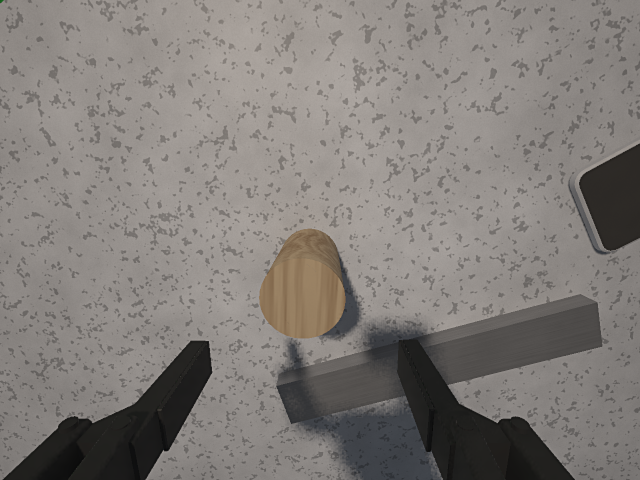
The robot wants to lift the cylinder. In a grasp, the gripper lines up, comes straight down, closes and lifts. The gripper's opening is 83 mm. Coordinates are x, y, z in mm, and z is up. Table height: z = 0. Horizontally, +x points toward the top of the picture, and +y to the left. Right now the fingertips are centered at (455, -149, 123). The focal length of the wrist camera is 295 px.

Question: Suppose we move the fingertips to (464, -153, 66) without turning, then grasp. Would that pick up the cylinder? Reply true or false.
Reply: true

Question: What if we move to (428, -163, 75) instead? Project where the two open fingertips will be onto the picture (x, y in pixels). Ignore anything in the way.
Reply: (265, 347) and (399, 347)

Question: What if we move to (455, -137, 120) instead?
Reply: (186, 353) and (370, 352)
